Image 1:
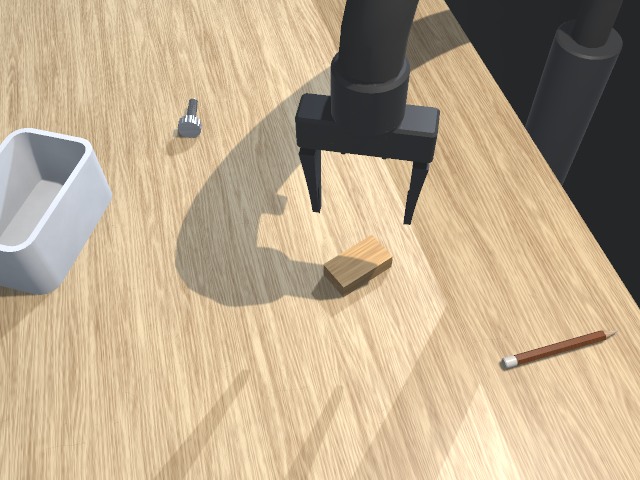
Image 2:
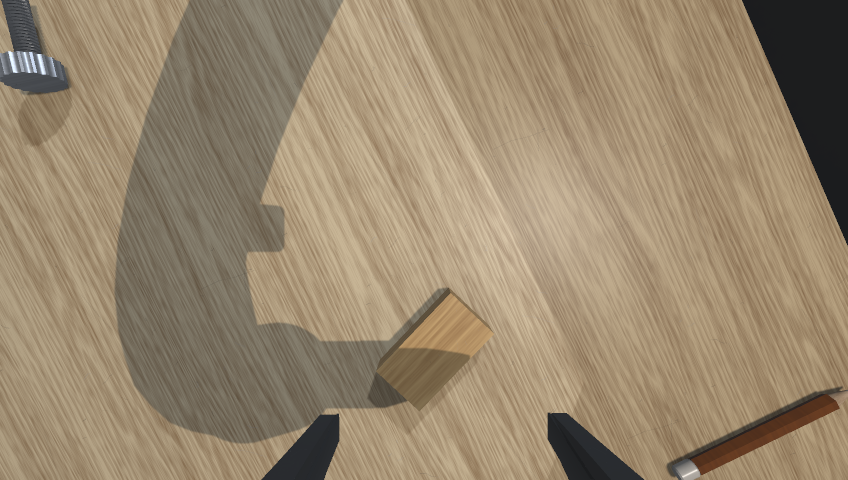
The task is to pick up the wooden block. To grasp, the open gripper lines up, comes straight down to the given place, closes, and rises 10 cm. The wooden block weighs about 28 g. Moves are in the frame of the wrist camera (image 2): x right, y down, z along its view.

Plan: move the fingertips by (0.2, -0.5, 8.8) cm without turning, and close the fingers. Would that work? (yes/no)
yes

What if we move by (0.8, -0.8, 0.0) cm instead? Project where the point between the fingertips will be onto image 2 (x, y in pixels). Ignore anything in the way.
(465, 405)

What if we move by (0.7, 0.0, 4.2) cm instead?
(453, 383)
